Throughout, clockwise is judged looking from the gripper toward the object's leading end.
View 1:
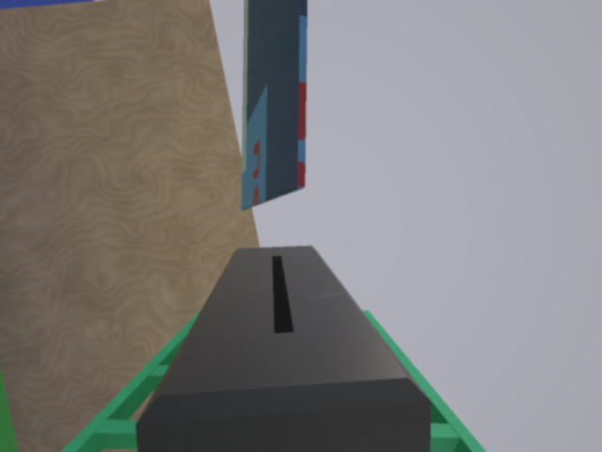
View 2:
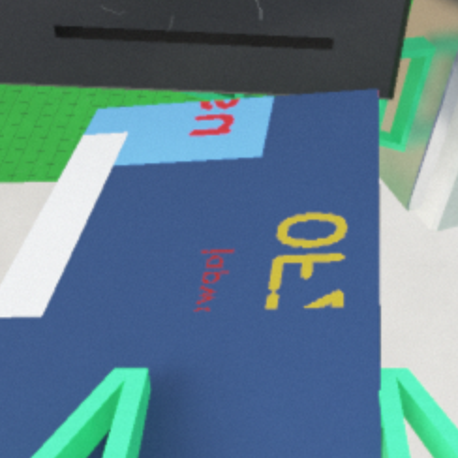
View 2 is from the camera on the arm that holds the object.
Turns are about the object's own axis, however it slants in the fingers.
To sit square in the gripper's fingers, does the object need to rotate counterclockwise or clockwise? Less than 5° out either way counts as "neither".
clockwise

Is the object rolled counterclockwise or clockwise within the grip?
counterclockwise

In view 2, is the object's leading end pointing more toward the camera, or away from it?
away
